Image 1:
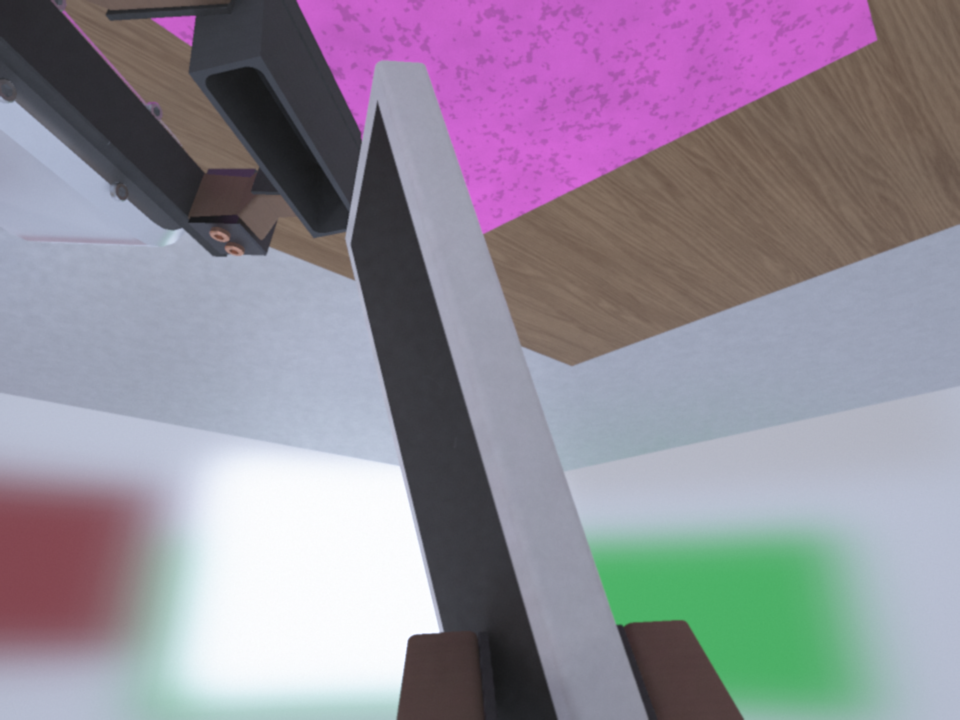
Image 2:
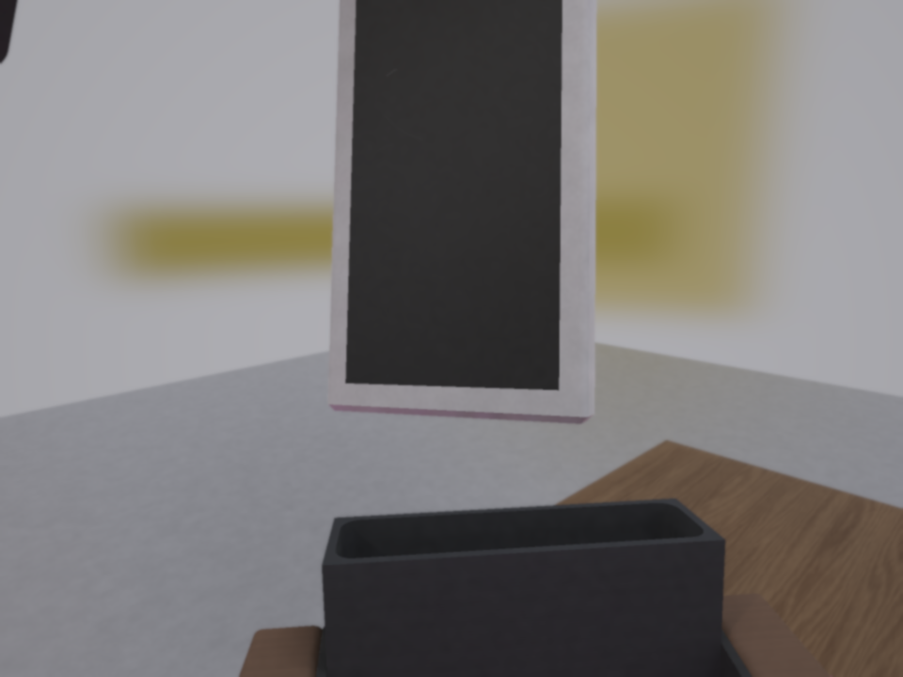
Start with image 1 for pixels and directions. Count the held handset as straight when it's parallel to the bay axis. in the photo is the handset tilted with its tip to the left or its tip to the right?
left
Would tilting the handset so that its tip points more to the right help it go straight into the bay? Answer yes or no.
yes
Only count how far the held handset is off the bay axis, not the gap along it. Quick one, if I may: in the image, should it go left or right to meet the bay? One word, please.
left
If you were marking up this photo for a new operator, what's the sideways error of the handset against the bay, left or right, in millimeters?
Right, 16.9 mm
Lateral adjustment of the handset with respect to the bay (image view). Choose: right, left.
Left
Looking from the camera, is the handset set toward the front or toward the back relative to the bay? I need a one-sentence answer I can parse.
It is set toward the front.
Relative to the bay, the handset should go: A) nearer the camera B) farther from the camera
B
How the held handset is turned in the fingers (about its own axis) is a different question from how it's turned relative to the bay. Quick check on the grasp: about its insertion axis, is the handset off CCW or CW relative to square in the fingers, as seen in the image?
CW
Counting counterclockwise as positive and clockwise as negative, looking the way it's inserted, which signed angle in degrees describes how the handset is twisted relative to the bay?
-28°
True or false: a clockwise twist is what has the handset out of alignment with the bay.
True
